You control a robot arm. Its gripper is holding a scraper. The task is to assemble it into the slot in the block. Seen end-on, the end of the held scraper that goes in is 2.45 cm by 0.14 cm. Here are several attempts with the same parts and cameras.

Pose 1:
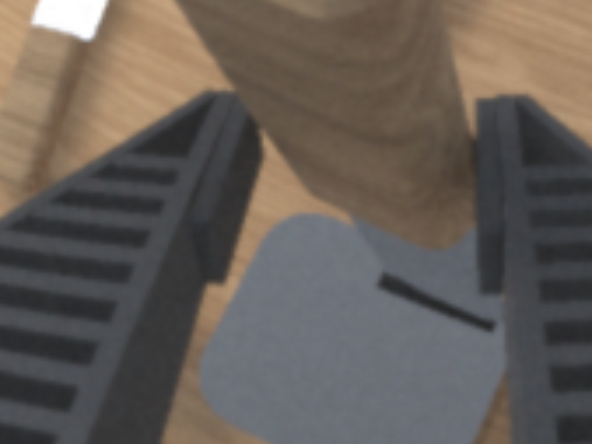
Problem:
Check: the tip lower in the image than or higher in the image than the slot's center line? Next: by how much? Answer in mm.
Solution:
lower, 3.8 mm
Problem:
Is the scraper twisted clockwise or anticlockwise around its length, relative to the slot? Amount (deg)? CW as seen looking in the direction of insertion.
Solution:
clockwise, 3°

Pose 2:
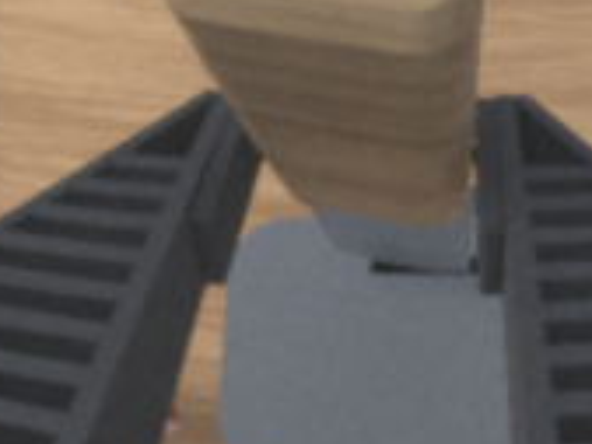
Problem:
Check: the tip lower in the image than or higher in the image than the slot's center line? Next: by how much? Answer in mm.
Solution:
lower, 0.2 mm
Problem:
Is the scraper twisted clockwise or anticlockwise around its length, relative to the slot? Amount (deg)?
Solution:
clockwise, 9°

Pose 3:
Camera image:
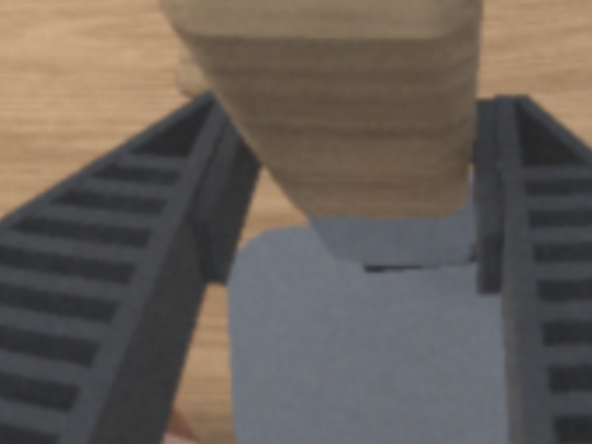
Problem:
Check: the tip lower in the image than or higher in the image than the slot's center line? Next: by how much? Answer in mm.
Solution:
lower, 2.4 mm
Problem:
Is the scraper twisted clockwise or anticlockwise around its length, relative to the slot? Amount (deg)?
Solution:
clockwise, 6°

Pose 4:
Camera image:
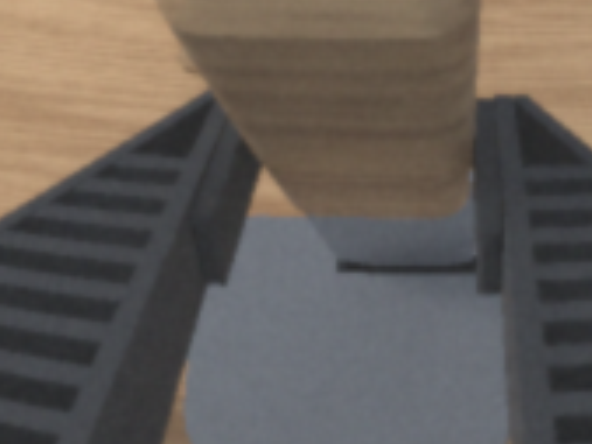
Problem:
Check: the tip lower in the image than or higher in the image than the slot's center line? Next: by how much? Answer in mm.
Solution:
0.0 mm
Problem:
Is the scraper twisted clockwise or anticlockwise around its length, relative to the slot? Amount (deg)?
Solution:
0°
